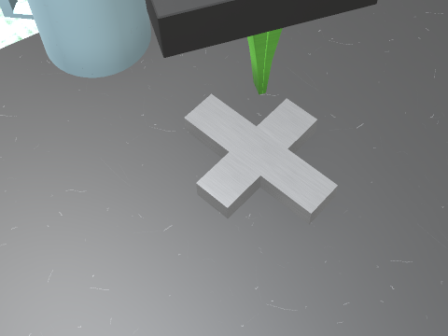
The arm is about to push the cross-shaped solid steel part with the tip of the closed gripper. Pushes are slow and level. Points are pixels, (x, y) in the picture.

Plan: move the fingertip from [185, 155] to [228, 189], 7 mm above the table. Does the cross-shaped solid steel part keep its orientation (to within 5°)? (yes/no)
no

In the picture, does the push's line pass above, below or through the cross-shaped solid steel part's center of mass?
Below it

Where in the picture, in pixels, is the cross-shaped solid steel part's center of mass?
[258, 156]

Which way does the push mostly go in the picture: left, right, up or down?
right
